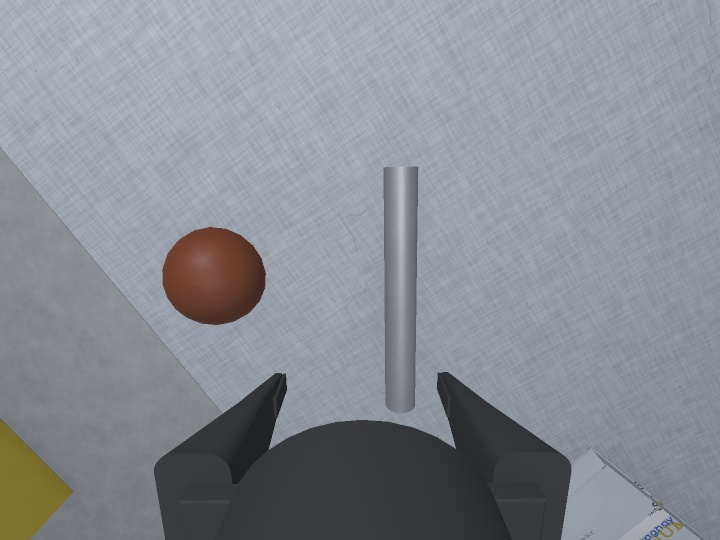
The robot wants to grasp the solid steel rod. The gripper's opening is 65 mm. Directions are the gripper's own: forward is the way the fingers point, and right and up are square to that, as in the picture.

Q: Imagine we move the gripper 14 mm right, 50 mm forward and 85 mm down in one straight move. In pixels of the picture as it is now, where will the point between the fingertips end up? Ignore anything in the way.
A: (385, 461)

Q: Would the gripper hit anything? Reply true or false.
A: false
